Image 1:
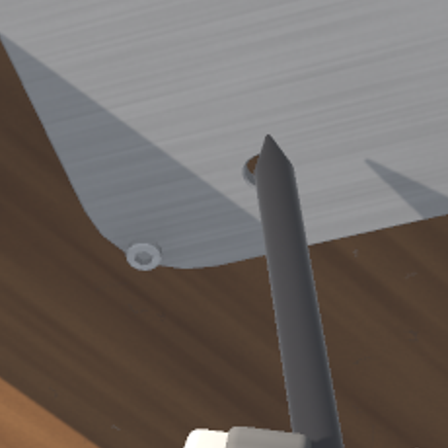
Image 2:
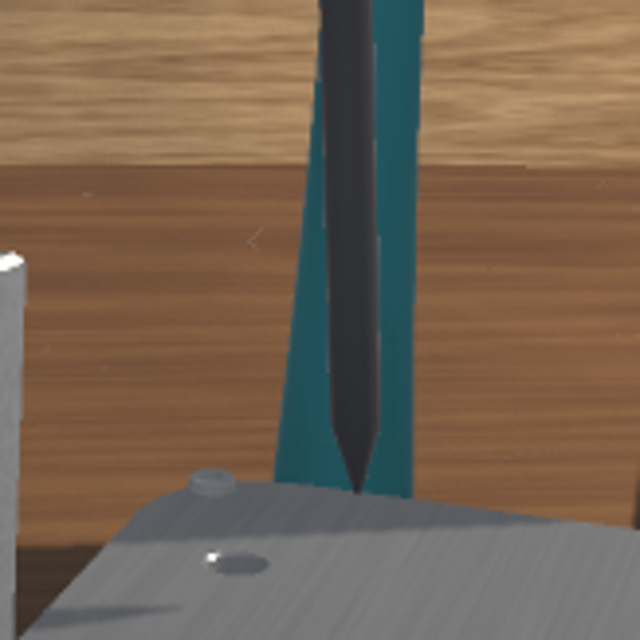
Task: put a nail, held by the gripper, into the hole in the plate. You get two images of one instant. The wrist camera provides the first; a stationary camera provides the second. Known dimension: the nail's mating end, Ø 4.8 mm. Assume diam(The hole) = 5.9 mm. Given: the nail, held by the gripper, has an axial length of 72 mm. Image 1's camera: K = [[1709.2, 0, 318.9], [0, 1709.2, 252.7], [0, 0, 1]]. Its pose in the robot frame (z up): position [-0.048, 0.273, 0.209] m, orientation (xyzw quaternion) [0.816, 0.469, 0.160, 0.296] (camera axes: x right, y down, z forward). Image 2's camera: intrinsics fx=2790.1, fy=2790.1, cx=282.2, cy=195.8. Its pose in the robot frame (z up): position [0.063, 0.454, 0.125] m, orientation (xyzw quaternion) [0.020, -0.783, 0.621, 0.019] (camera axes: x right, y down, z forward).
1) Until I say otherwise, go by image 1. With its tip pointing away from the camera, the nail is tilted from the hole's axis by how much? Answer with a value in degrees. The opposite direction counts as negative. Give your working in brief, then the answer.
If it were straight, the nail would be seen about 36° from end-on
It's seen about 37° from end-on
Its tail end leans 37 - 36 = 1° farther from the camera, so its tip points closer to the camera
So: -1

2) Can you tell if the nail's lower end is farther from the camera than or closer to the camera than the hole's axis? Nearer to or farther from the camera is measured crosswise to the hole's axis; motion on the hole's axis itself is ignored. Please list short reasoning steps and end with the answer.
Image 1: tip at (268, 136), hole at (267, 173)
Image 2: tip at (357, 492), hole at (235, 563)
Let g be the gap along the axis, d the offset away from image 1's camera, and s the offset to the right in image 1
s ≈ -0.2 mm
In image 1 it looks -4.4 mm out along the axis: 0.6 g + 0.8 d = -4.4
In image 2 it looks 7.2 mm out along the axis: 0.94 g + 0.2 d - 0.29 s = 7.2
Solving: g = 10.4 mm, d = -13.3 mm
So: closer

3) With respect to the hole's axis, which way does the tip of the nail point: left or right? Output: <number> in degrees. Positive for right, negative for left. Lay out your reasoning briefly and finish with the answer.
Tip at (268, 136)
50 mm back along its center line: (316, 430)
If it were straight, that would be at (248, 427)
The difference has a component of 67.8 px right
At about 9.96 px/mm, that's 67.8 / 9.96 = 6.8 mm
Its tail end leans asin(6.8 / 50) = 8° that way, so its tip points left
So: -8
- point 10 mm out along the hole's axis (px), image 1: (264, 219)
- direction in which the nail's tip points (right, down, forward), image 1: [-0.12, -0.64, 0.76]
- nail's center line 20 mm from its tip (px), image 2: (352, 295)
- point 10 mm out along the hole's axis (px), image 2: (241, 466)
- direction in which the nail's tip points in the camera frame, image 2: [0.03, 0.94, 0.33]
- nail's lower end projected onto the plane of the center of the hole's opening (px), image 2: (350, 597)
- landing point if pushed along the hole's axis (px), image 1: (271, 88)

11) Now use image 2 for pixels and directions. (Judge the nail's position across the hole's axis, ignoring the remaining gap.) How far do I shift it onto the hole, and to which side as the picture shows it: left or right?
11.3 mm to the left
